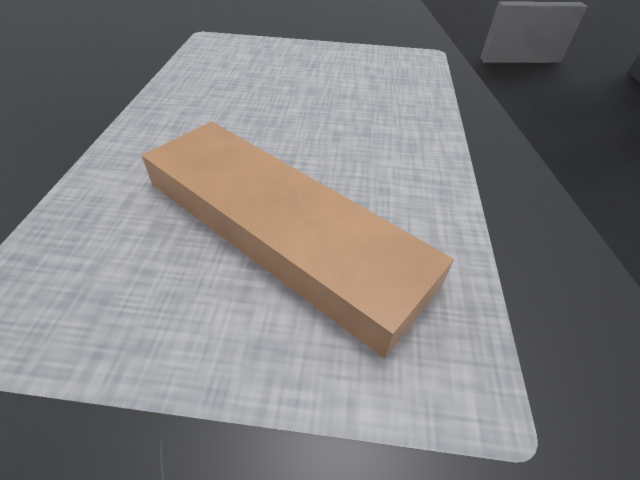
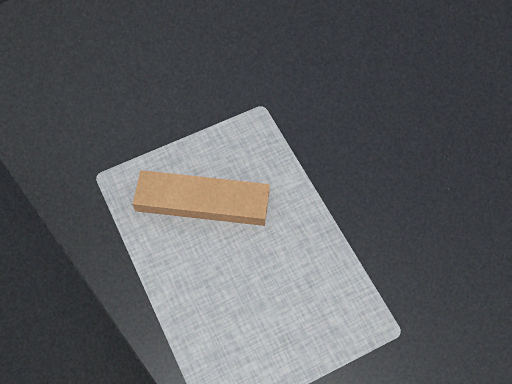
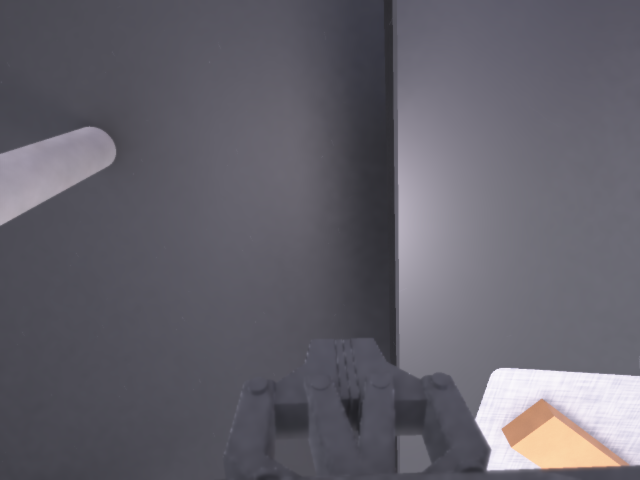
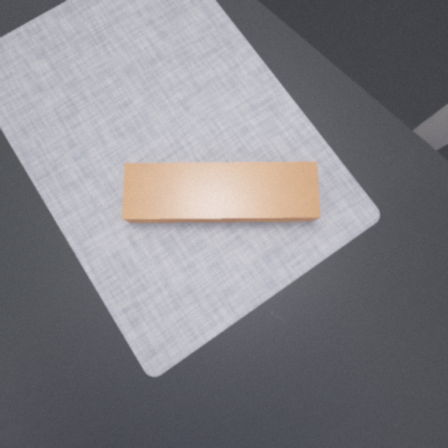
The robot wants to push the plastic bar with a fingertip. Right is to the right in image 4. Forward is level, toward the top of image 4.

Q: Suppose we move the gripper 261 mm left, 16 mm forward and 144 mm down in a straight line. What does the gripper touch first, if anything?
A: The plastic bar
